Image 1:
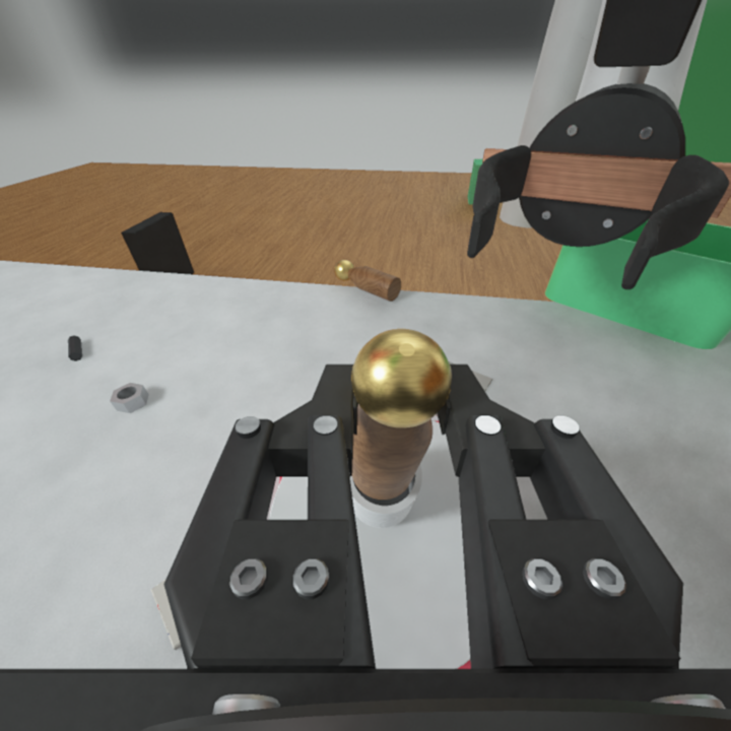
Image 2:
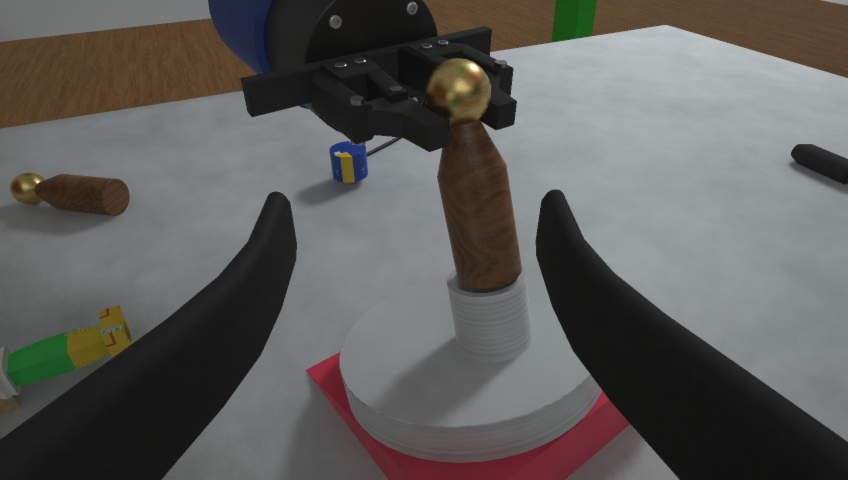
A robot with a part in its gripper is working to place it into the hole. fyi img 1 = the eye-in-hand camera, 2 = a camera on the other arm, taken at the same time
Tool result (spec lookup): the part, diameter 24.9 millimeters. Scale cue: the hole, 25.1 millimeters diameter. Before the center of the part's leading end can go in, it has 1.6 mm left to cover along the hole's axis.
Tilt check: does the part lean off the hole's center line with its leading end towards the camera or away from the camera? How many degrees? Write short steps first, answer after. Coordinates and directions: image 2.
If it were straight, the part would be seen about 62° from end-on
It's seen about 63° from end-on
Its back end leans 63 - 62 = 1° away from the camera, so its leading end points towards the camera
=> towards, 1°
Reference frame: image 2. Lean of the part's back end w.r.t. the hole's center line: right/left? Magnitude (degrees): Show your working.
Leading end at [489, 273]
50 mm back along its center line: [467, 147]
If it were straight, that would be at [472, 146]
The difference has a component of 5.3 px left
At about 2.89 px/mm, that's 5.3 / 2.89 = 1.8 mm
Its back end leans asin(1.8 / 50) = 2° that way, so its leading end points right
=> left, 2°
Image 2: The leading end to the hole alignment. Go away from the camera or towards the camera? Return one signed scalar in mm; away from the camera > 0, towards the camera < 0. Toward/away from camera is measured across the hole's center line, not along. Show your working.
Image 2: leading end at [489, 273], hole at [485, 276]
Image 1: leading end at [382, 467], hole at [383, 472]
Let g be the gap along the axis, d the offset away from image 2's camera, and s the offset to the right in image 2
s ≈ 1.7 mm
In image 2 it looks 0.9 mm out along the axis: 0.88 g + 0.47 d = 0.9
In image 1 it looks 2.0 mm out along the axis: 0.31 g - 0.86 d + 0.4 s = 2.0
Solving: g = 1.5 mm, d = -1.0 mm
=> 1.0
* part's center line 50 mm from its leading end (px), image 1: [393, 413]
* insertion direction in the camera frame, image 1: [-0.01, 0.56, 0.83]
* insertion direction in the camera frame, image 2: [0.17, 0.90, 0.40]
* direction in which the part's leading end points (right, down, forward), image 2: [0.20, 0.91, 0.37]
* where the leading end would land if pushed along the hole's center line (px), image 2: [490, 277]
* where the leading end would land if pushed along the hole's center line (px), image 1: [381, 468]
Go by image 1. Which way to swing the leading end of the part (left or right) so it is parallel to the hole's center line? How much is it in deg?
right, 1°
